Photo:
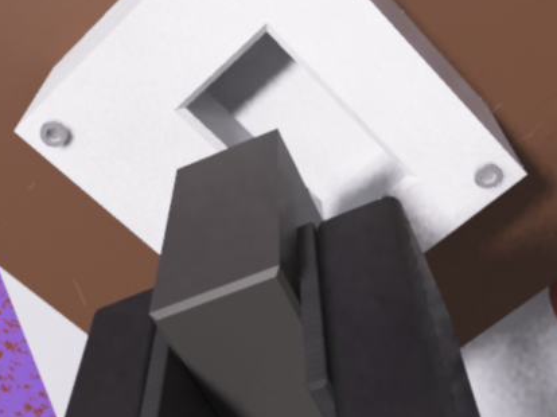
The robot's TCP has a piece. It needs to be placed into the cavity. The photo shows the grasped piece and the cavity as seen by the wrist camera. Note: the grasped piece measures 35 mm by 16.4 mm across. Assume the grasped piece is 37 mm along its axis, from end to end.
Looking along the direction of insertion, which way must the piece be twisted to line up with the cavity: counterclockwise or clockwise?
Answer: counterclockwise

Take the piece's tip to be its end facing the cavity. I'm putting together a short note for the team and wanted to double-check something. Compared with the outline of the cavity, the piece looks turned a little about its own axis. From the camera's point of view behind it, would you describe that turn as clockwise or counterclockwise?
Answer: Clockwise

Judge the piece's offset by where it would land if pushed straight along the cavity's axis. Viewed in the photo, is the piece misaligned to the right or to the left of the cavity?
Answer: Left

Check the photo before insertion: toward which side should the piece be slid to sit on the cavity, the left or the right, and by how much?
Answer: The right, 4.8 mm

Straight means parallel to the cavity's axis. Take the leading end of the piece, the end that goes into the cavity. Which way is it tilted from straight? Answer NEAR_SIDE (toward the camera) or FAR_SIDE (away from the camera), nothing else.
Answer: NEAR_SIDE

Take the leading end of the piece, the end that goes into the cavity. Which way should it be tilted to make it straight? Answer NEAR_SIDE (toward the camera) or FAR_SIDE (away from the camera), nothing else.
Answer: FAR_SIDE

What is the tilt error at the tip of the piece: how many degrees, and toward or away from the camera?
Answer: 3° toward the camera
